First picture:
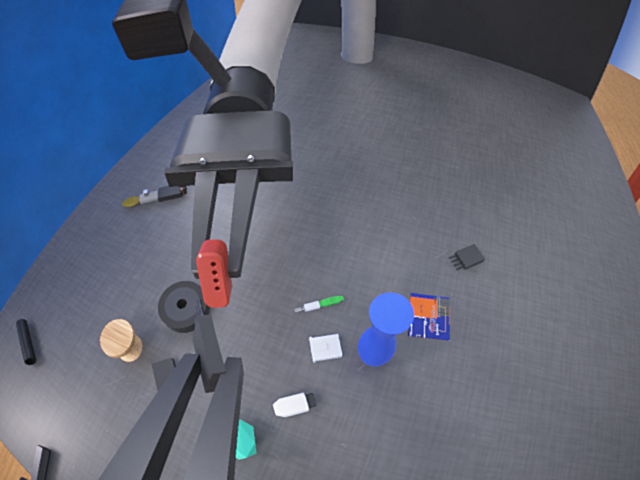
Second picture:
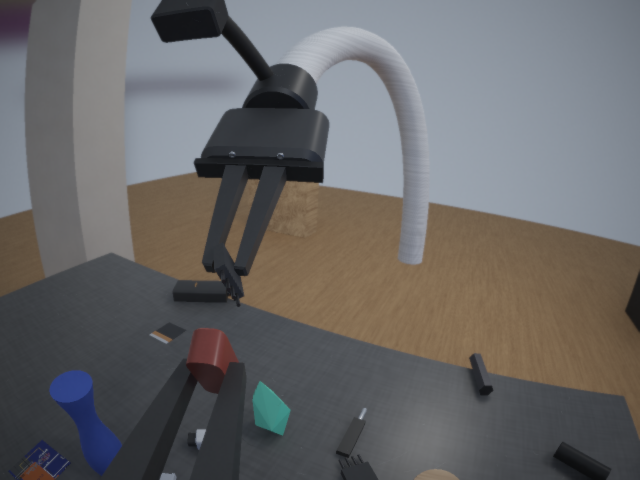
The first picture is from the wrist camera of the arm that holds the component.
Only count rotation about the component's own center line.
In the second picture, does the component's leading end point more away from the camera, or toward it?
Toward
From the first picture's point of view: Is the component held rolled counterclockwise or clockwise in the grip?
Clockwise
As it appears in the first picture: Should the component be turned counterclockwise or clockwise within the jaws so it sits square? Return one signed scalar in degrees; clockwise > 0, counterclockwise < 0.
-23.8
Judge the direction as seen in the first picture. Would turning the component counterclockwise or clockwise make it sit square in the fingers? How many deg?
23.8° counterclockwise
